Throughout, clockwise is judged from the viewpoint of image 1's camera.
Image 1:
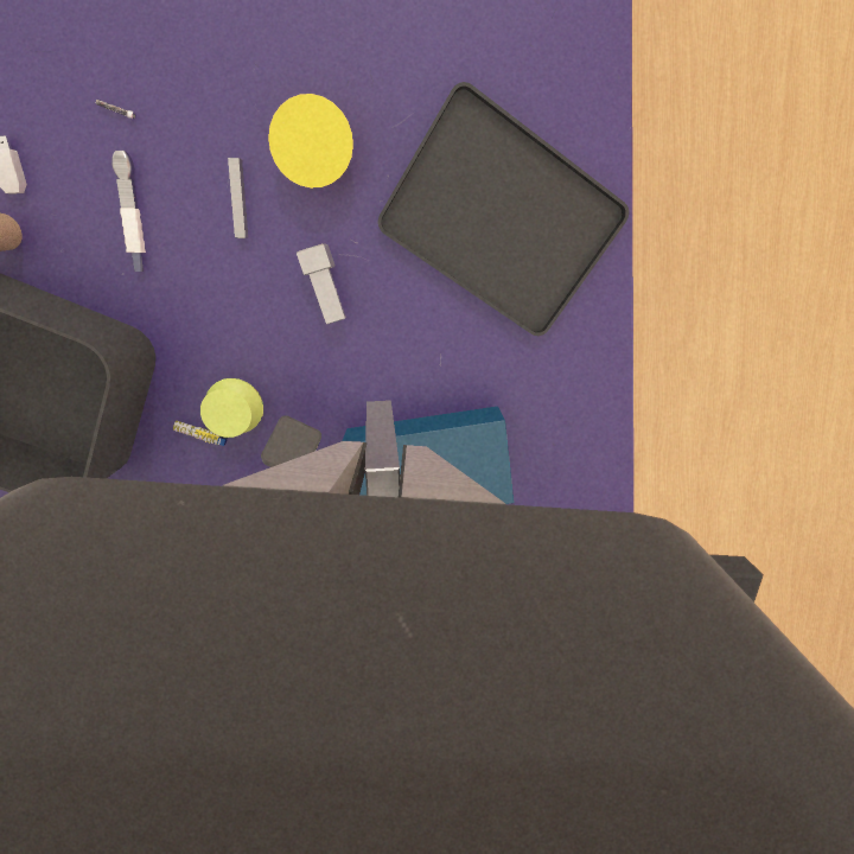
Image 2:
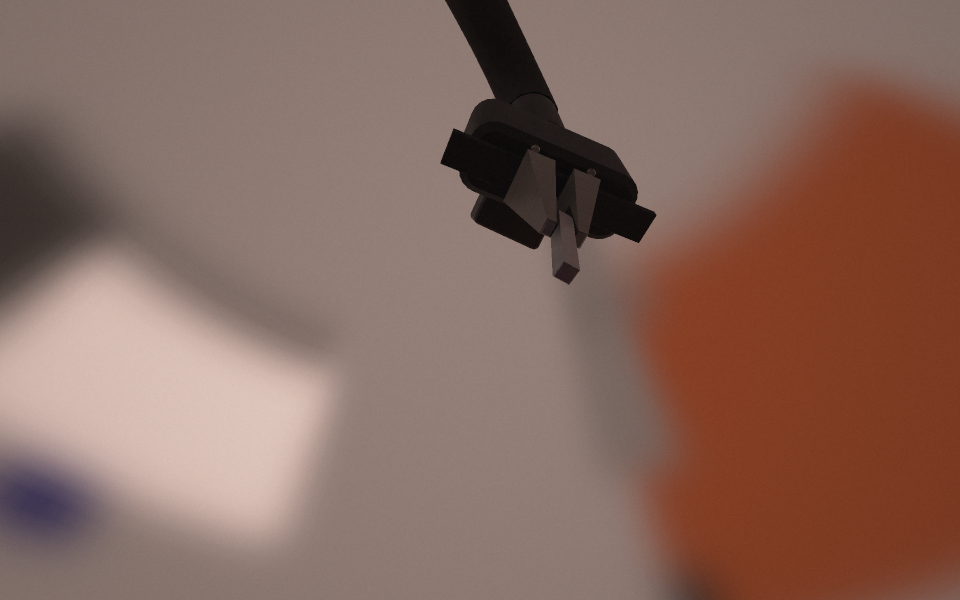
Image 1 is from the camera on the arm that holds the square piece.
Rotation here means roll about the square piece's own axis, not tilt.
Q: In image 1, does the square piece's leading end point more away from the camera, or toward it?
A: away
